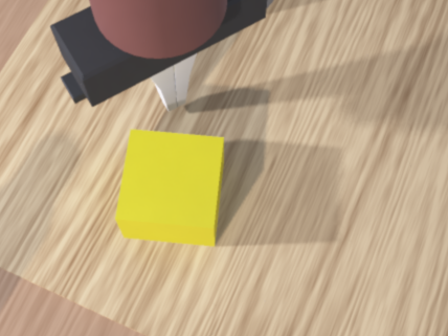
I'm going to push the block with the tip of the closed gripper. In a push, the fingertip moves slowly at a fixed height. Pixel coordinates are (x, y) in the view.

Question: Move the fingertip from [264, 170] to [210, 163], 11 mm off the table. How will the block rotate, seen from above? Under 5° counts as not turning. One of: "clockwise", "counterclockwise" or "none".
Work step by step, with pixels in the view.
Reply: In the view, it goes mostly left.
The center of mass is at [173, 188].
The push's line passes above the center of mass.
Pushing left, above the center of mass, turns it counterclockwise.
Answer: counterclockwise
